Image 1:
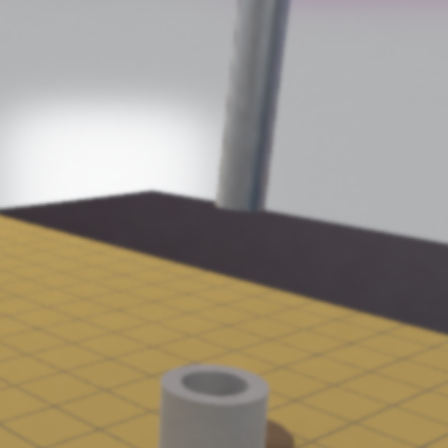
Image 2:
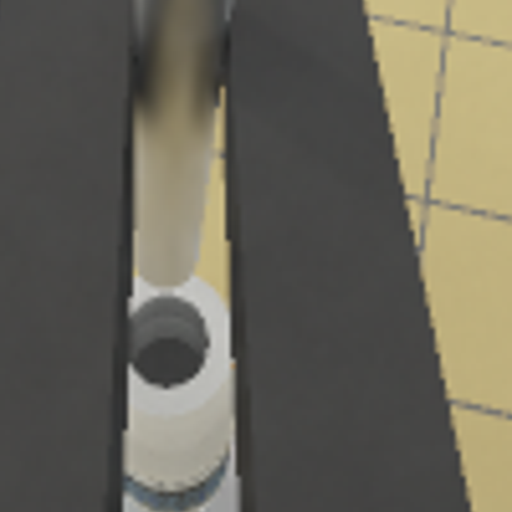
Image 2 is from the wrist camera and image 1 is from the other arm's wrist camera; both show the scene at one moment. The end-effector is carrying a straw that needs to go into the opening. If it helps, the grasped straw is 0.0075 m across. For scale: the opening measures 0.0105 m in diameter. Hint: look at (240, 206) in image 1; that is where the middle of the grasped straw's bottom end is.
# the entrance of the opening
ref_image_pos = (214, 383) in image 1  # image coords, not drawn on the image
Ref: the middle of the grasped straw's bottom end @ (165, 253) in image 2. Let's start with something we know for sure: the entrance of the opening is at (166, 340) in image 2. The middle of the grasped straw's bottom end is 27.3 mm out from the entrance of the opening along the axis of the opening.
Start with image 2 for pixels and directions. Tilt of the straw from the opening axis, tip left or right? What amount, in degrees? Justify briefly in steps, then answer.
Tip at (165, 253)
50 mm back along its center line: (176, 97)
If it were straight, that would be at (161, 126)
The difference has a component of 15.7 px right
At about 11.54 px/mm, that's 15.7 / 11.54 = 1.4 mm
Its top leans asin(1.4 / 50) = 2° that way, so its tip points left
=> 2 degrees left

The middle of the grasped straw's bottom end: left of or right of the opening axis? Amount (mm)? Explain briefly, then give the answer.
Tip at (165, 253), opening at (166, 340)
Gap along the axis ≈ 27.3 mm
Pushed straight in, it lands at (167, 301)
Its miss has a component of 0.9 px right
Scale that way ≈ 8.04 px/mm
Offset = 0.9 / 8.04 = 0.1 mm
=> 0.1 mm right

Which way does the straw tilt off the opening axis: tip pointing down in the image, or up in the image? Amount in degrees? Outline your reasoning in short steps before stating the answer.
Tip at (165, 253)
50 mm back along its center line: (176, 97)
If it were straight, that would be at (161, 126)
The difference has a component of 29.2 px up in the image
At about 11.77 px/mm, that's 29.2 / 11.77 = 2.5 mm
Its top leans asin(2.5 / 50) = 3° that way, so its tip points down in the image
=> 3 degrees down

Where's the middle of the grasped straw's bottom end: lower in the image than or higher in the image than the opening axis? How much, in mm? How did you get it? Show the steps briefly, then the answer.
Tip at (165, 253), opening at (166, 340)
Gap along the axis ≈ 27.3 mm
Pushed straight in, it lands at (167, 301)
Its miss has a component of 39.5 px up in the image
Scale that way ≈ 8.8 px/mm
Offset = 39.5 / 8.8 = 4.5 mm
=> 4.5 mm higher

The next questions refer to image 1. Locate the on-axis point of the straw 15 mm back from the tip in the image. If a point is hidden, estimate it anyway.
(251, 106)

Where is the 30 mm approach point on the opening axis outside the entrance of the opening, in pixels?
(226, 192)

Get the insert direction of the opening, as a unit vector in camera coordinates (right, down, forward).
[-0.01, 0.97, 0.25]

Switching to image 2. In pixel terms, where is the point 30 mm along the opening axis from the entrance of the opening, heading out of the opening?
(164, 292)

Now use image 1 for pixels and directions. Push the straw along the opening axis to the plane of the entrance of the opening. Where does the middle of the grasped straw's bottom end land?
(229, 375)
